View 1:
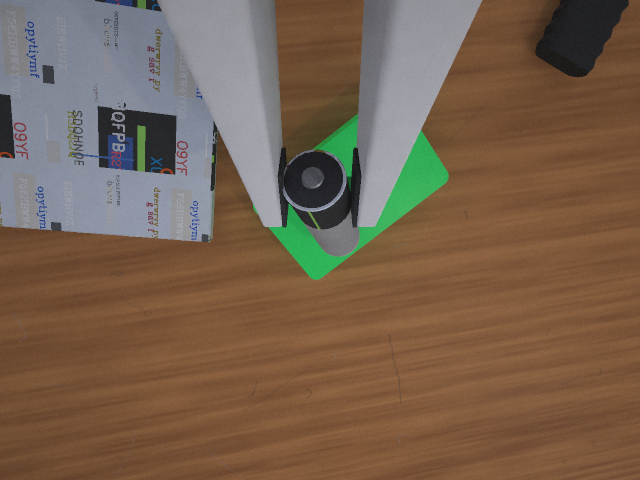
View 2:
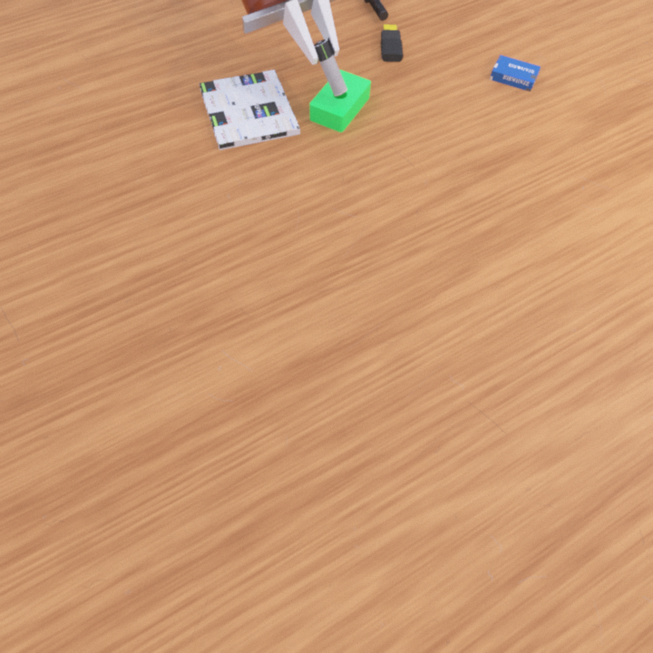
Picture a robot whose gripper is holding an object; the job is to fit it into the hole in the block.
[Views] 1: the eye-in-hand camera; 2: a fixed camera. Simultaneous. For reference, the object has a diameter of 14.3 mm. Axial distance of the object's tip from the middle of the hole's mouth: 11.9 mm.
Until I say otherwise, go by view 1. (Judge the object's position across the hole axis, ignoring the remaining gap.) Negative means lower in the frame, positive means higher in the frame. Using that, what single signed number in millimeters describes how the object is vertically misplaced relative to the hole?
-11.8 mm
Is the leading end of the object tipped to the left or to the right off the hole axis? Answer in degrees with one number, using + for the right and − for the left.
+15.3
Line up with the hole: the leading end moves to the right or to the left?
Right
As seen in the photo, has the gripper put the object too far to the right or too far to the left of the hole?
It has put it too far to the left.
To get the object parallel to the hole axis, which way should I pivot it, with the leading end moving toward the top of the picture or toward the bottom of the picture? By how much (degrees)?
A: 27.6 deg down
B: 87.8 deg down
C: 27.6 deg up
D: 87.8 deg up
C
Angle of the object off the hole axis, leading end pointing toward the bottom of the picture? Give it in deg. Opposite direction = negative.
+27.6
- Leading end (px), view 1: [338, 236]
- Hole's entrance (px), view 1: [347, 196]
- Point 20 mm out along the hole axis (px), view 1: [359, 205]
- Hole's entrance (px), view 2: [339, 94]
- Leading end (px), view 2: [340, 92]
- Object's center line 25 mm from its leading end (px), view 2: [330, 68]
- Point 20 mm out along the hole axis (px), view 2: [340, 77]
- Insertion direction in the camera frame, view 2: [-0.02, 0.52, 0.85]
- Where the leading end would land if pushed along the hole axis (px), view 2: [340, 102]
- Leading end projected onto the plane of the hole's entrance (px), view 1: [333, 228]
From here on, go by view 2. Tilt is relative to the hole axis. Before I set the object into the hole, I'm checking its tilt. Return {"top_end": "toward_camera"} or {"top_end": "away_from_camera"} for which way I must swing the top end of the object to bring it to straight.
{"top_end": "toward_camera"}
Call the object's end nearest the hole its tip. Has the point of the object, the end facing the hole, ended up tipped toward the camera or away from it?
Toward the camera
